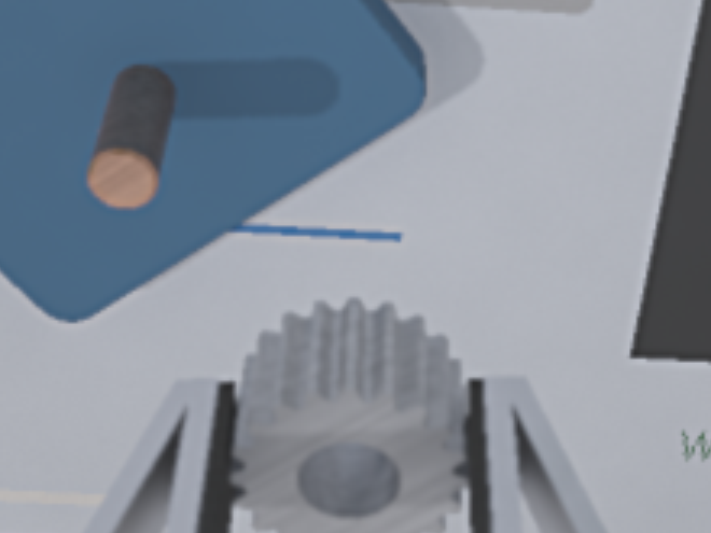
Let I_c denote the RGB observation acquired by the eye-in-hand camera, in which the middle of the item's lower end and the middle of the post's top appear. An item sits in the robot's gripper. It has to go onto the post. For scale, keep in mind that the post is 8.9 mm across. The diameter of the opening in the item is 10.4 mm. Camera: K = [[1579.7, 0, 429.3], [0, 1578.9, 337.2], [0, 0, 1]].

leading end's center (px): (353, 386)
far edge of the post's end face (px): (119, 207)
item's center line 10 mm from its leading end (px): (350, 449)
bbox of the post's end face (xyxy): [90, 154, 153, 207]
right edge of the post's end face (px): (153, 186)
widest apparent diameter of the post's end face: 63 px
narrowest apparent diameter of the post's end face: 51 px
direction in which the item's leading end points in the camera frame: [-0.01, -0.61, 0.79]
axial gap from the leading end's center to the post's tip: 40 mm
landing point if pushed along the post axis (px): (359, 184)
